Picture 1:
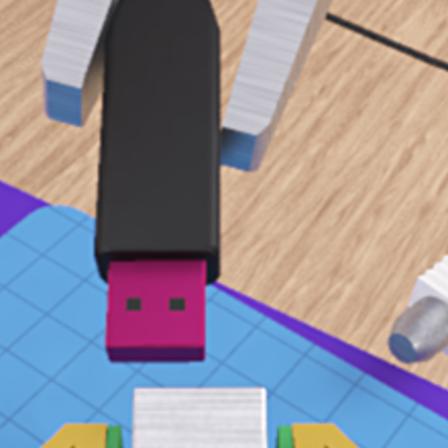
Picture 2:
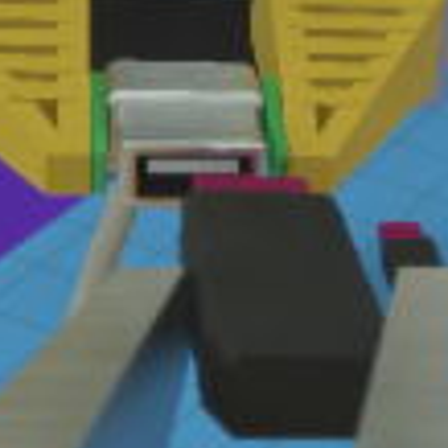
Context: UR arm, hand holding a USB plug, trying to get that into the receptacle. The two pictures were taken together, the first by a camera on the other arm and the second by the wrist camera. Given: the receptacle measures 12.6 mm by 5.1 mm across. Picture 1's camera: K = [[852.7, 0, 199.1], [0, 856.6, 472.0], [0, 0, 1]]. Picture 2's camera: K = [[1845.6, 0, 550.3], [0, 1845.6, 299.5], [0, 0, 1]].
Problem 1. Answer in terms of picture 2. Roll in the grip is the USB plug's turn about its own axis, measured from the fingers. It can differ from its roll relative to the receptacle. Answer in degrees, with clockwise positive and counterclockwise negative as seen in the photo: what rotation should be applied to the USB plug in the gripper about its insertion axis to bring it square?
-7°
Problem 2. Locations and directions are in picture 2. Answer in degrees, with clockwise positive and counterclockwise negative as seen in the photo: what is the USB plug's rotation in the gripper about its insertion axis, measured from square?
+7°
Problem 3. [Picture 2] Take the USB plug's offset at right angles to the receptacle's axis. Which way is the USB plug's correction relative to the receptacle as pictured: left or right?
Left
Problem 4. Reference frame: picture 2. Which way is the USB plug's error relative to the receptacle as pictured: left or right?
Right
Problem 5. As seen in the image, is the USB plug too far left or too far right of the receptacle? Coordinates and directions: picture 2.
Too far right
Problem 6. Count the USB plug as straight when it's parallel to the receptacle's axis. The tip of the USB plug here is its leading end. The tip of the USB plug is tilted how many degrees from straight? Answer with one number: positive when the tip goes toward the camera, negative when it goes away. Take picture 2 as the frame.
-3°
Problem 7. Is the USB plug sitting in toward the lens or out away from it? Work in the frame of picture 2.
out
